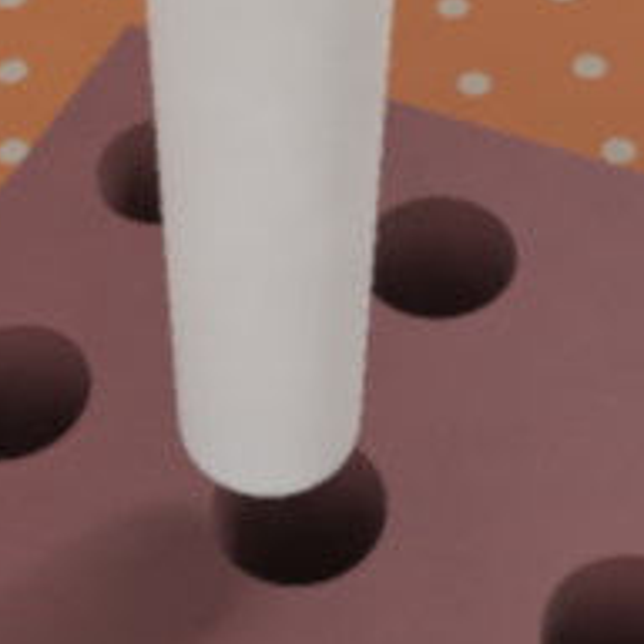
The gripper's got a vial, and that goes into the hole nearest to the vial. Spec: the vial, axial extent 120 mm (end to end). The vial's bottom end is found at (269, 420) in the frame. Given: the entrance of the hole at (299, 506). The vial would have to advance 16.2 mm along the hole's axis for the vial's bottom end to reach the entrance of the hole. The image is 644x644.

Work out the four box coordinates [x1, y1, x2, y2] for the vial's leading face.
[189, 352, 349, 491]
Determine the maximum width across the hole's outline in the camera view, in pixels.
178 px
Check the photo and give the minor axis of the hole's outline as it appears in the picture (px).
155 px
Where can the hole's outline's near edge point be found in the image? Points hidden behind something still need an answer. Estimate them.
(312, 586)
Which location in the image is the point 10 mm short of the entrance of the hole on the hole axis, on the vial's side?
(291, 455)
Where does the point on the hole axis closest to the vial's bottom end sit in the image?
(285, 420)
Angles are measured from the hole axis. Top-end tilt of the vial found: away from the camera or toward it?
The top end is tilted 3° toward the camera.
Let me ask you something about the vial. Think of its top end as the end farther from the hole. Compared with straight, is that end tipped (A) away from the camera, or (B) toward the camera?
B
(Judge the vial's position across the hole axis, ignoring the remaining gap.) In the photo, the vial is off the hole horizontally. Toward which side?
The left side
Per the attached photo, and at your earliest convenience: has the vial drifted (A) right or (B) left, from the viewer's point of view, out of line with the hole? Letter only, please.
B
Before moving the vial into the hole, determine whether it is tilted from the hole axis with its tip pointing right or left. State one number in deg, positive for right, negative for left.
-5
